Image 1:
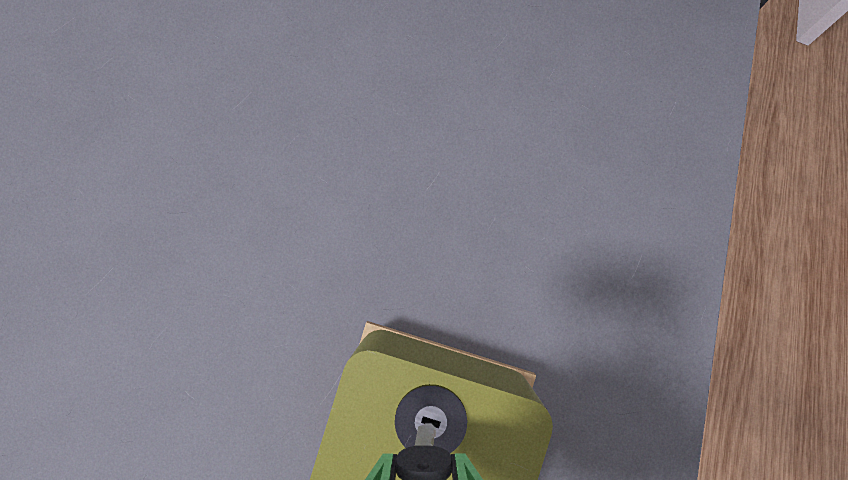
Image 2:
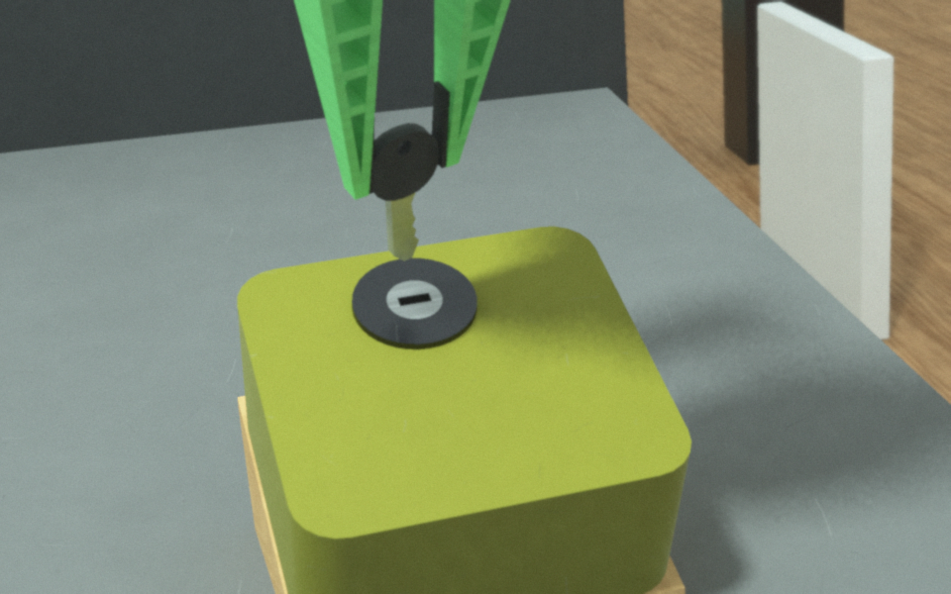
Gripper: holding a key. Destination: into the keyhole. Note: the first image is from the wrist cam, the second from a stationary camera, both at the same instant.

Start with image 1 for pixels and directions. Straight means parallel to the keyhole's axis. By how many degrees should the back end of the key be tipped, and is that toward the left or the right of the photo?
2.5°, toward the right.

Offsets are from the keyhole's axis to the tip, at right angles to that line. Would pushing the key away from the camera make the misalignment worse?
No

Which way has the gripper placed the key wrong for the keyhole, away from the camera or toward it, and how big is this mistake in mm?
Toward the camera, 3 mm.

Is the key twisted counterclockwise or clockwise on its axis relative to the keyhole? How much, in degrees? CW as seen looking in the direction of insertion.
Counterclockwise, 17.1°
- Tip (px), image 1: (428, 427)
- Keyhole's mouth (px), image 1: (430, 422)
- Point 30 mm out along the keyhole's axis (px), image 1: (430, 457)
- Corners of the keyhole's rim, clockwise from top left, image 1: (422, 415), (441, 421), (438, 428), (420, 422)
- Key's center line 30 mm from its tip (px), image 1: (423, 464)
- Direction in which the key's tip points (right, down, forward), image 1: [0.06, 0.02, 1.00]
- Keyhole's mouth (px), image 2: (414, 299)
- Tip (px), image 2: (405, 256)
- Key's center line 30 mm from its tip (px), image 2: (400, 159)
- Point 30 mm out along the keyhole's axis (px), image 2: (416, 206)
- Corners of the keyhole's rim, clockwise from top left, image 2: (397, 298), (428, 292), (432, 301), (400, 306)
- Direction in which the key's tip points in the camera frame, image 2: [0.00, 0.72, 0.69]
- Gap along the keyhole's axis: 12 mm
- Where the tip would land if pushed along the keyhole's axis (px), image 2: (404, 293)
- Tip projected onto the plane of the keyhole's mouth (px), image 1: (428, 414)

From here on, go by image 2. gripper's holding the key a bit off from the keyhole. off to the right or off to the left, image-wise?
to the left

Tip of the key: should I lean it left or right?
Left.

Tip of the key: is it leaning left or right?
Right.

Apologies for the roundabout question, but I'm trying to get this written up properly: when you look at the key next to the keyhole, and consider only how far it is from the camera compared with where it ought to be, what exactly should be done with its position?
Move it closer to the camera

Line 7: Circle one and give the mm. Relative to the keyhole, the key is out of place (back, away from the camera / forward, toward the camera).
Back, away from the camera, 2 mm
